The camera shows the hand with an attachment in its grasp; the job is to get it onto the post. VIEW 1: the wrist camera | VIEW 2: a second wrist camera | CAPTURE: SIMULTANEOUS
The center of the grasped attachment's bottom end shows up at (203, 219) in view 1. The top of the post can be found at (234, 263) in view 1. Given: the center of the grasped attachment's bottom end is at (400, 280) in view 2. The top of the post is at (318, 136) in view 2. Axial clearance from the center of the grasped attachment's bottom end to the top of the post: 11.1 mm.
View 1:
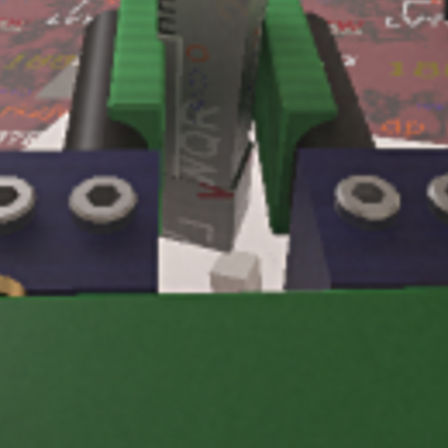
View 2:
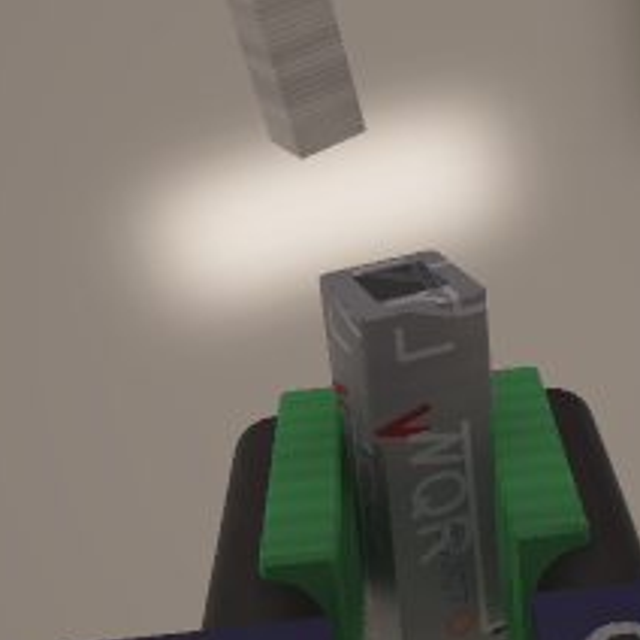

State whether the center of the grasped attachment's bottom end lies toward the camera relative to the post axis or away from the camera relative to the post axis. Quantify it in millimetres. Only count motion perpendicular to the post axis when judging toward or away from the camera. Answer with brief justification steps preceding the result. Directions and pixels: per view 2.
View 2: leading end at (400, 280), post at (318, 136)
View 1: leading end at (203, 219), post at (234, 263)
Let g be the gap along the axis, d the offset away from view 2's camera, and s the offset to the right in view 2
s ≈ 3.0 mm
In view 2 it looks 12.2 mm out along the axis: 0.93 g - 0.36 d + 0.01 s = 12.2
In view 1 it looks 6.0 mm out along the axis: 0.79 g + 0.61 d + 0.06 s = 6.0
Solving: g = 11.2 mm, d = -4.9 mm
Final answer: toward, 4.9 mm

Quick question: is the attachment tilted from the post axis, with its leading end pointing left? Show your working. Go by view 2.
Leading end at (400, 280)
30 mm back along its center line: (432, 595)
If it were straight, that would be at (476, 558)
The difference has a component of 52.4 px left
At about 11.15 px/mm, that's 52.4 / 11.15 = 4.7 mm
Its back end leans asin(4.7 / 30) = 9° that way, so its leading end points right
Final answer: no

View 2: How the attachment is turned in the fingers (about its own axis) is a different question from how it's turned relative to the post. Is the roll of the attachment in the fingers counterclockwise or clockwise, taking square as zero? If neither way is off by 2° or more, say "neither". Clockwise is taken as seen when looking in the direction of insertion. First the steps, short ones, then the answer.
Across its leading end, its midline runs from (336, 295) to (461, 266)
Square in the fingers, that would run from (332, 287) to (466, 274)
So it's rolled about 19° clockwise
Final answer: clockwise

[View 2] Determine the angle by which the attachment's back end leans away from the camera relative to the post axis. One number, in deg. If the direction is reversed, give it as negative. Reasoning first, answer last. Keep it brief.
Leading end at (400, 280)
30 mm back along its center line: (432, 595)
If it were straight, that would be at (476, 558)
The difference has a component of 27.7 px toward the camera
At about 7.9 px/mm, that's 27.7 / 7.9 = 3.5 mm
Its back end leans asin(3.5 / 30) = 7° that way, so its leading end points away from the camera
Final answer: -7

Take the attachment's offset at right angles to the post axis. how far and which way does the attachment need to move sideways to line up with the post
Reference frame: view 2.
3.0 mm left

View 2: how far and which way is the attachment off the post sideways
3.0 mm right

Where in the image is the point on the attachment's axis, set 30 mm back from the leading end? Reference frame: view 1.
(214, 22)

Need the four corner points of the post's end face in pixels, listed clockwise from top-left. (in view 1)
(224, 248), (259, 254), (245, 279), (209, 272)

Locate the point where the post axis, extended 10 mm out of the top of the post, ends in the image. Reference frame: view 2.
(351, 250)

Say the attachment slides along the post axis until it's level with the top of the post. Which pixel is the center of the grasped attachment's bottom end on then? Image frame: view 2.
(364, 149)

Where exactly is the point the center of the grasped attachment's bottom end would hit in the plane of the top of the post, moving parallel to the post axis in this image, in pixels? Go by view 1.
(212, 288)

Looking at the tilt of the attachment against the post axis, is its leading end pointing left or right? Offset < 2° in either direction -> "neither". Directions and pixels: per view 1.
left

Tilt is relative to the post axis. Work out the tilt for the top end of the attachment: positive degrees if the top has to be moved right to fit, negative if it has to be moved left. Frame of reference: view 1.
-8°

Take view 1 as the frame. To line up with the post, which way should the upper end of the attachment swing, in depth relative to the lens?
Away from the lens

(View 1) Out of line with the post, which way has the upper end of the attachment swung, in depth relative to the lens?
Toward the lens
